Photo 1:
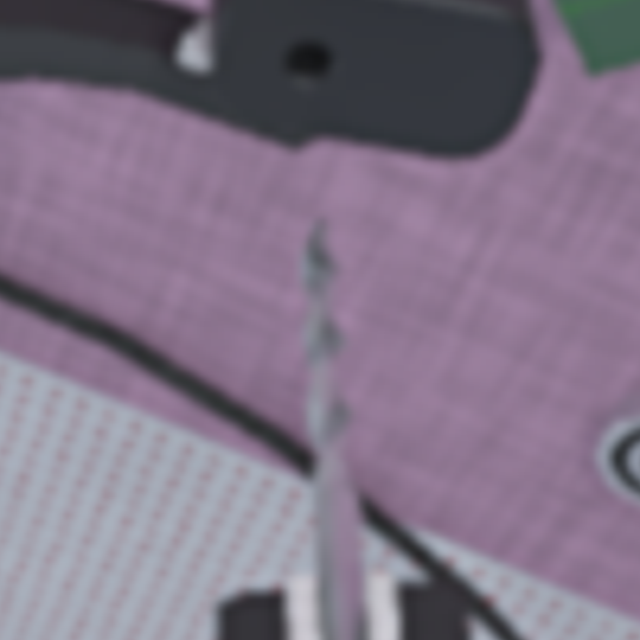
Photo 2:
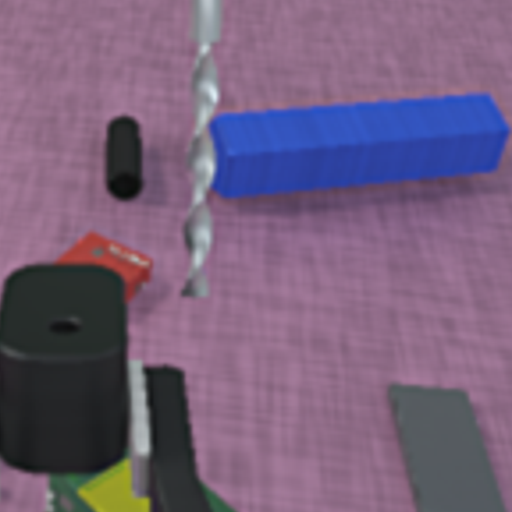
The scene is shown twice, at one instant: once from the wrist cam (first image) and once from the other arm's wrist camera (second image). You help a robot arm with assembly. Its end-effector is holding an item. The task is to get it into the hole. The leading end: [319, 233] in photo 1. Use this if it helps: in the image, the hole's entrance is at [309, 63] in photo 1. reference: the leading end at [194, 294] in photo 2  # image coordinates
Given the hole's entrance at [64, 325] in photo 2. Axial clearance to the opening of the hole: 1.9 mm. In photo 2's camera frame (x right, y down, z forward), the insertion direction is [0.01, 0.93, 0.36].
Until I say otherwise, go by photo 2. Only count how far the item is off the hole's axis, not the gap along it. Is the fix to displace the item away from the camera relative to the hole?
No
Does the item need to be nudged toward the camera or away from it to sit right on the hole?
Toward it
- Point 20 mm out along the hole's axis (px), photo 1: [318, 213]
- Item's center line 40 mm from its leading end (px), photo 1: [340, 578]
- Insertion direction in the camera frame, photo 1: [-0.04, -0.67, 0.75]
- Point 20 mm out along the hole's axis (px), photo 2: [63, 169]
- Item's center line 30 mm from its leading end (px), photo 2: [204, 58]
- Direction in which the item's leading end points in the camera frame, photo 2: [0.01, 0.93, 0.36]
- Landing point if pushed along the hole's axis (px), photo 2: [194, 308]
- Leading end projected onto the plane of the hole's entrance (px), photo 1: [318, 220]
